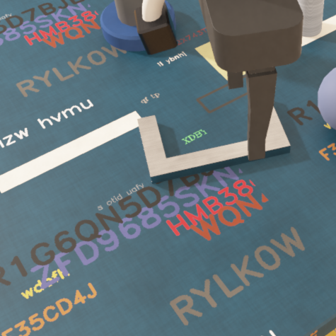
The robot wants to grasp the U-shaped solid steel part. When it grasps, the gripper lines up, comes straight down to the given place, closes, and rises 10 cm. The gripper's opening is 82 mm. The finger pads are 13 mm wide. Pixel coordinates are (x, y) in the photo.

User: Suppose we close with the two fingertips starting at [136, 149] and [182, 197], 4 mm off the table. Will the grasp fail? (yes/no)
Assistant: yes
